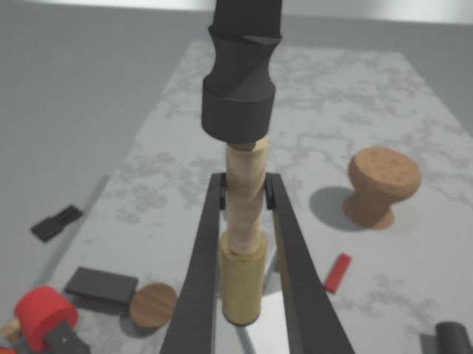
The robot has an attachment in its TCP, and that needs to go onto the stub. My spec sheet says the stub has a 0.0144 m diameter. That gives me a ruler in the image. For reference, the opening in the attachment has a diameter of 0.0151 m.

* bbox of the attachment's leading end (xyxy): [200, 109, 268, 144]
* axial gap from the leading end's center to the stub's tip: 5.9 mm
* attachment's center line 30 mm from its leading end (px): (245, 29)
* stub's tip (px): (246, 139)
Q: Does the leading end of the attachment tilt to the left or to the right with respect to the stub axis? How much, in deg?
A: left, 5 degrees
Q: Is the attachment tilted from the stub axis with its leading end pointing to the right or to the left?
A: left
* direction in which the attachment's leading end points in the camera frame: [-0.09, 0.77, 0.63]
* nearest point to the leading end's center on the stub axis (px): (247, 124)
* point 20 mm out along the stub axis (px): (248, 83)
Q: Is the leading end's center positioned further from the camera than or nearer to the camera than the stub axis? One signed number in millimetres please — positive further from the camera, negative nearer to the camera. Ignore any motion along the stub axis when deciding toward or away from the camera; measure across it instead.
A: -0.8
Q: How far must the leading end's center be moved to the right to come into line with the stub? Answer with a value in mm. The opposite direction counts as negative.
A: 4.1
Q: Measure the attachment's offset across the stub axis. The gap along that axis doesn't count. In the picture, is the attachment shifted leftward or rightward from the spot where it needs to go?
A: It's shifted leftward.
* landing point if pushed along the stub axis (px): (234, 140)
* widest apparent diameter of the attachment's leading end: 68 px
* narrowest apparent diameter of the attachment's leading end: 35 px
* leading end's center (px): (234, 125)
